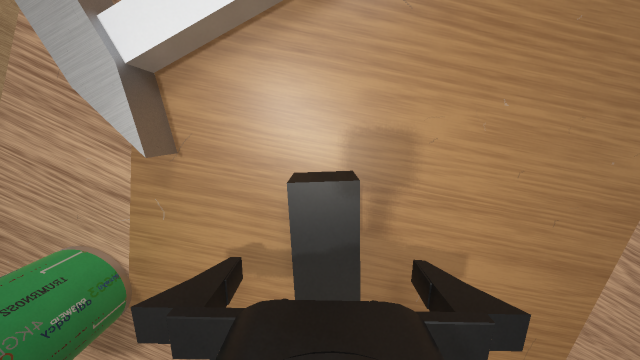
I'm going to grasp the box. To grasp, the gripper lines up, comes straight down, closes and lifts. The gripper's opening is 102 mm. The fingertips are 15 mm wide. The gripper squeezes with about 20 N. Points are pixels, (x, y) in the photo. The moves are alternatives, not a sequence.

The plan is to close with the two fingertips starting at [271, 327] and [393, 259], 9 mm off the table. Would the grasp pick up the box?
No

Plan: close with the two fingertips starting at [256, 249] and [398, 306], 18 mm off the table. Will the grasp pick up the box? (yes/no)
yes

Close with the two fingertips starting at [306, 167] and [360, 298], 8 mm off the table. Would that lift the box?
Yes.

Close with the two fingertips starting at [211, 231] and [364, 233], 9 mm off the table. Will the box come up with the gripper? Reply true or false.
true

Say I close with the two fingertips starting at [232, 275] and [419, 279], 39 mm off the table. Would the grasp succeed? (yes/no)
no

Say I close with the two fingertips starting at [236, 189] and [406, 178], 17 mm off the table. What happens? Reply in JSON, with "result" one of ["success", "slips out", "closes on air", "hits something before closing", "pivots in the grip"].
{"result": "success"}

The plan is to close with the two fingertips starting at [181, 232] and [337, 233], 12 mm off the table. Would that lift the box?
No.

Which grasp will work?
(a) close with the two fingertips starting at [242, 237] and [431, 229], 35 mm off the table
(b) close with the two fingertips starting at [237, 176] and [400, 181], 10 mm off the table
(b)
